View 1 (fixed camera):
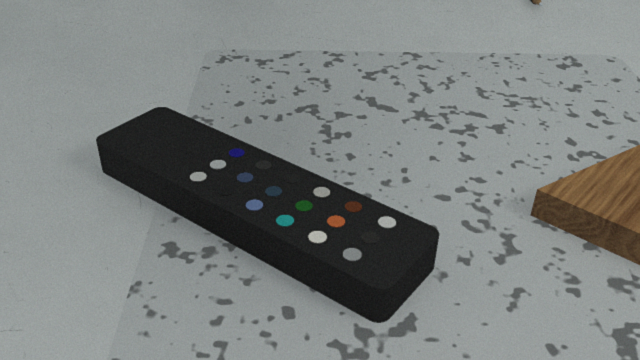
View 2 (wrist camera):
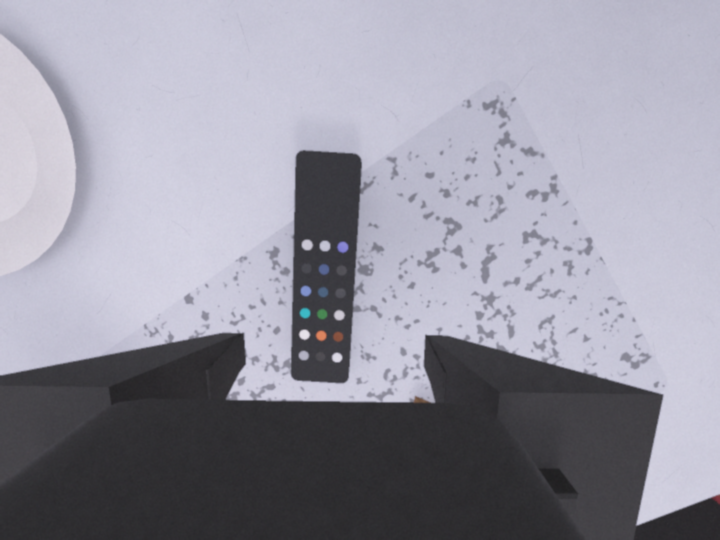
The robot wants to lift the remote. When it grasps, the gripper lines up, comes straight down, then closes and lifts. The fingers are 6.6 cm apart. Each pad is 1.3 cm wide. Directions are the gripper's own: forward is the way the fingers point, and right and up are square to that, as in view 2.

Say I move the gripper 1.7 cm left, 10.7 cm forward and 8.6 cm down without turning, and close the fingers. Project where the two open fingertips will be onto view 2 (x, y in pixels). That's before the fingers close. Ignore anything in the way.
(282, 392) and (368, 393)

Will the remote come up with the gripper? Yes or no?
No

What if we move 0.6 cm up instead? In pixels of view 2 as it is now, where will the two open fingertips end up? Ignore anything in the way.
(244, 332) and (424, 334)

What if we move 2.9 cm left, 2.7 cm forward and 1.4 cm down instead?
(206, 351) and (348, 353)
